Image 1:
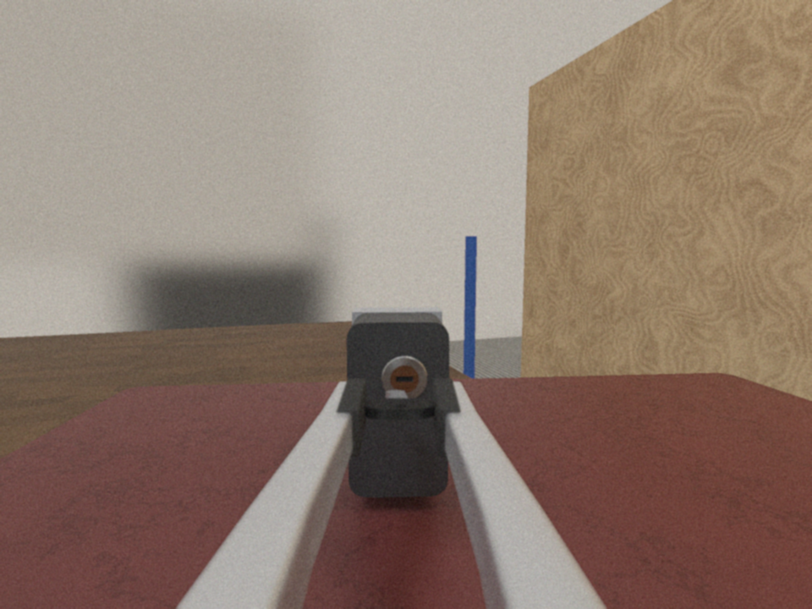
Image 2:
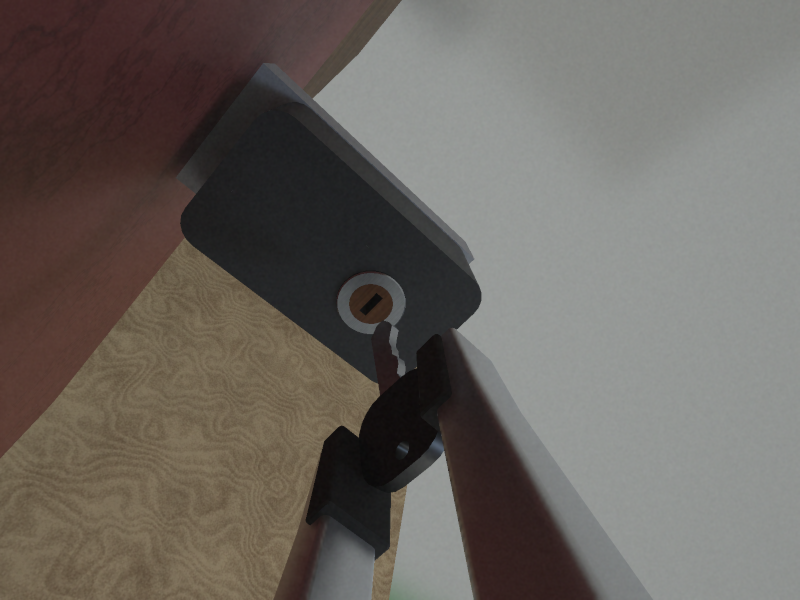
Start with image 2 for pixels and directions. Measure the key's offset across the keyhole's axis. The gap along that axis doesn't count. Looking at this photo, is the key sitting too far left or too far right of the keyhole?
It's sitting too far right.
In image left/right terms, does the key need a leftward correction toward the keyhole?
Yes
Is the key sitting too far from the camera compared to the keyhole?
No
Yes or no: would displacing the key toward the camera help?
No
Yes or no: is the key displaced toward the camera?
Yes
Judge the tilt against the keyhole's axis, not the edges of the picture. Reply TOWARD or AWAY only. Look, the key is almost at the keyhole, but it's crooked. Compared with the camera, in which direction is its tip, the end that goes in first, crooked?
TOWARD
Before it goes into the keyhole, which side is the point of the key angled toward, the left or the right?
It's angled toward the left.
